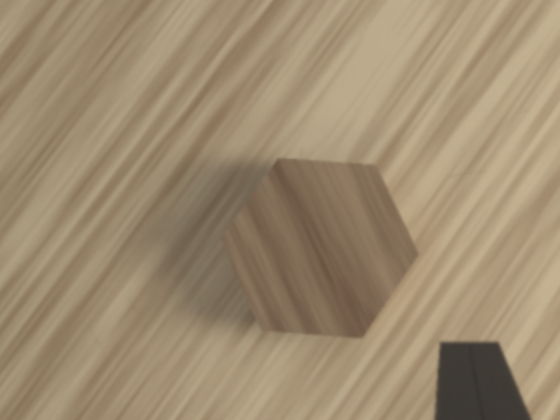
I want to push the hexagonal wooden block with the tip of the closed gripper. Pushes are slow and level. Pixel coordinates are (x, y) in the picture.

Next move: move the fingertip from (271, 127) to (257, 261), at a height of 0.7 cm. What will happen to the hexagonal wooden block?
It slides, and turns counterclockwise by about 40° (seen from above).
